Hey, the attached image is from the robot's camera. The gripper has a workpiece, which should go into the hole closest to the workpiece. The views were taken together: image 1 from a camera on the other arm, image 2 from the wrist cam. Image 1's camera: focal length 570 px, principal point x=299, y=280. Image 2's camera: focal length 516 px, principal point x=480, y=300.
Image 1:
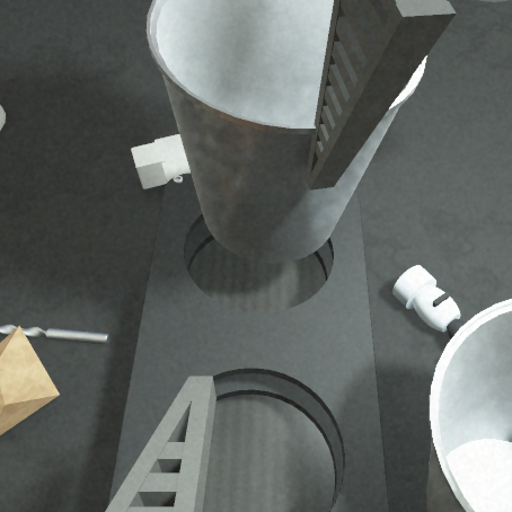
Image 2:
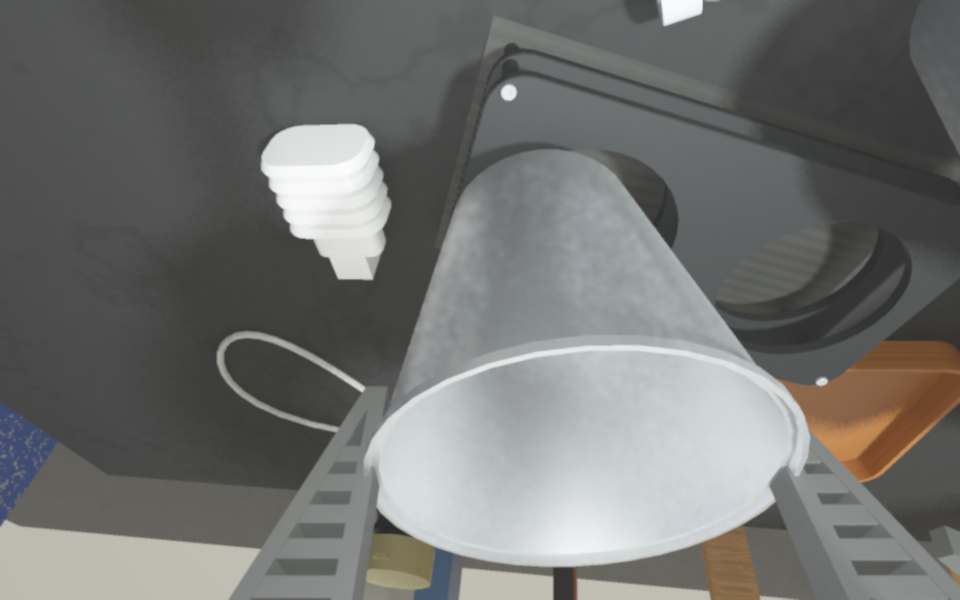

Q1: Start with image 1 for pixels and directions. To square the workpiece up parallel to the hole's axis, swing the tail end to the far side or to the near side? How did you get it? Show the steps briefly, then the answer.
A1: If it were straight, the workpiece would be seen about 43° from end-on
It's seen about 39° from end-on
Its tail end leans 43 - 39 = 4° to the near side, so its leading end points to the far side
Answer: far side
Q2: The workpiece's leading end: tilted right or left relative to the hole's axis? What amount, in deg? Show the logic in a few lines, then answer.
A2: Leading end at x=270, y=207
50 mm back along its center line: x=280, y=113
If it were straight, that would be at x=278, y=106
The difference has a component of 2.4 px right
At about 2.97 px/mm, that's 2.4 / 2.97 = 0.8 mm
Its tail end leans asin(0.8 / 50) = 1° that way, so its leading end points left
Answer: 1 deg left
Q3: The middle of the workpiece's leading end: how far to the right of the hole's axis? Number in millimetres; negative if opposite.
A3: 3.0
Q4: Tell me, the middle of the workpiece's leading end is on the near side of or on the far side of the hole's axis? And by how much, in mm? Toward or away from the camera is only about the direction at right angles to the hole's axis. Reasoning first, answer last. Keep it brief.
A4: Image 1: leading end at x=270, y=207, hole at x=259, y=249
Image 2: leading end at x=540, y=232, hole at x=580, y=236
Let g be the gap along the axis, d the offset away from image 1's camera, and s the offset to the right in image 1
s ≈ 3.0 mm
In image 1 it looks 17.4 mm out along the axis: 0.62 g + 0.78 d - 0.01 s = 17.4
In image 2 it looks -2.7 mm out along the axis: 0.59 g - 0.4 d - 0.7 s = -2.7
Solving: g = 9.2 mm, d = 15.0 mm
Answer: 15.0 mm to the far side
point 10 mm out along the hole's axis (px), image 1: x=260, y=233
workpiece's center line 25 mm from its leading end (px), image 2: x=548, y=287
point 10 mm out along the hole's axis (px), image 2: x=582, y=254
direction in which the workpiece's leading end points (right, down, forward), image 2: [0.00, -0.69, 0.73]
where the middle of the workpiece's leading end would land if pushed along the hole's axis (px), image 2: x=540, y=215
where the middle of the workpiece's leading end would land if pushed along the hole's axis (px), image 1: x=269, y=222
